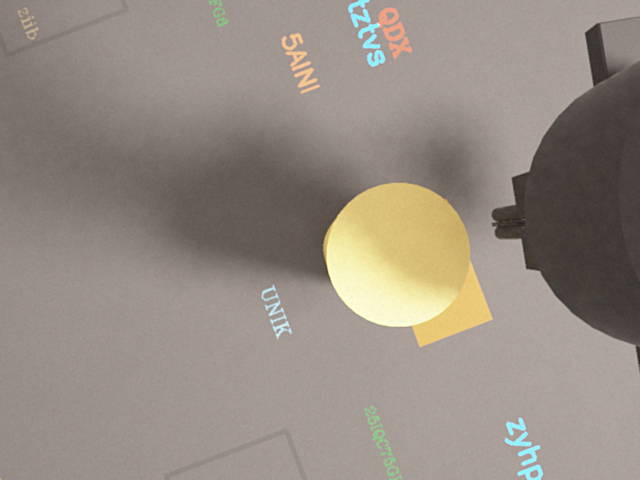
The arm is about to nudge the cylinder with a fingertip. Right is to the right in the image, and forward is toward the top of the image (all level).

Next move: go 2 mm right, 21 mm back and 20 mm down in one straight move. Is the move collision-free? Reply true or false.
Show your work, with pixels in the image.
Path of the gripper's tip: (501, 223) to (487, 263)
Height above the table: 48 mm to 28 mm
Nothing is in the way.
Answer: true
